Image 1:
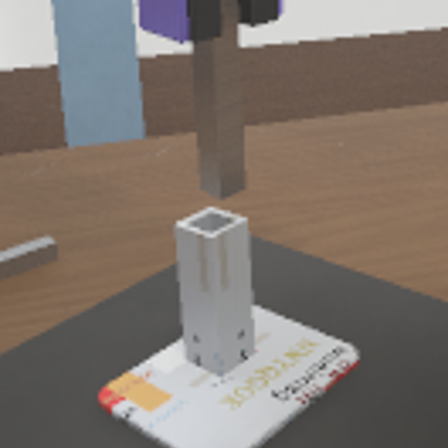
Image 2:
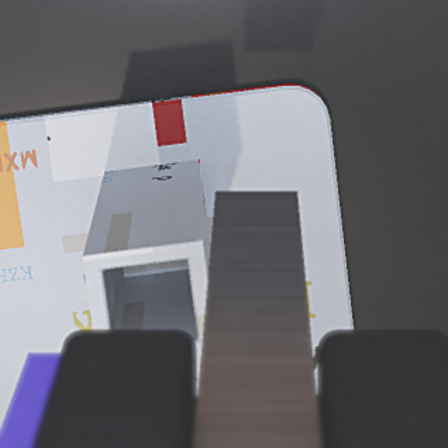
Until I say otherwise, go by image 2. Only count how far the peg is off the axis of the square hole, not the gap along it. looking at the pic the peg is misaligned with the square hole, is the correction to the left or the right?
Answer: to the left
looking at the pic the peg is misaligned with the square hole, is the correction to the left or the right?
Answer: to the left
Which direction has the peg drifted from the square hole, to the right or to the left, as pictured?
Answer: It has drifted to the right.
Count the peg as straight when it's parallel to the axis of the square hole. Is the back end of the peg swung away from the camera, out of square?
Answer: Yes
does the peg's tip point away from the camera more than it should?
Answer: no
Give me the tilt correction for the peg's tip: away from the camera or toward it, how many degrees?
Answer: Away from the camera, 5°
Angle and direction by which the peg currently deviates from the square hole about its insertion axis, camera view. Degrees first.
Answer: 7° clockwise
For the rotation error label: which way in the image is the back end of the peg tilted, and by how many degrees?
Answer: Left, 3°
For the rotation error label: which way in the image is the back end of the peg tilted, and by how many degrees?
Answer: Left, 3°
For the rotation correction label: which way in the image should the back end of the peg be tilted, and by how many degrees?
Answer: Right, 3°
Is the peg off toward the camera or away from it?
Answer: toward
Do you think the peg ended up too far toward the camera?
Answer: Yes
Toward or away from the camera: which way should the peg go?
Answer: Away from the camera
